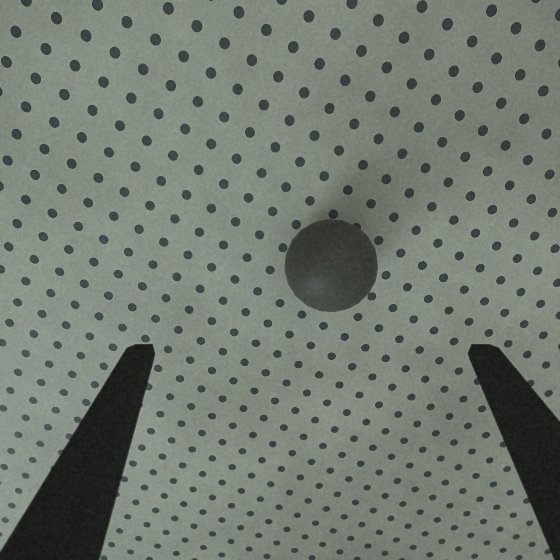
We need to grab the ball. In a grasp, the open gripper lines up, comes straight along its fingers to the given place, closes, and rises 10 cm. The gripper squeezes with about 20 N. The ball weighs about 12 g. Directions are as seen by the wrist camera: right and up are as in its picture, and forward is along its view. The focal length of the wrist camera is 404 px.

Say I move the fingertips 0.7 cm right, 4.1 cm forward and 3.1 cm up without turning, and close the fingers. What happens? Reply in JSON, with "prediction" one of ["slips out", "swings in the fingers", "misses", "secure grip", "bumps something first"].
{"prediction": "secure grip"}

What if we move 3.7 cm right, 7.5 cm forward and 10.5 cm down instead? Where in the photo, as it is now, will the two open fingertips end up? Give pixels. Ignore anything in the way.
[279, 540] and [472, 540]

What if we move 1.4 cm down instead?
[154, 397] and [469, 397]

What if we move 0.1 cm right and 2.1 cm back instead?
[133, 363] and [515, 363]

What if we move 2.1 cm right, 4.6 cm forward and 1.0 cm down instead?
[239, 353] and [467, 353]

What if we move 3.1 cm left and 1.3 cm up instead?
[49, 306] and [364, 305]

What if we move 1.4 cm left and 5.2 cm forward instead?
[160, 327] and [380, 327]

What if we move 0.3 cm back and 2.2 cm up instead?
[150, 275] and [475, 275]
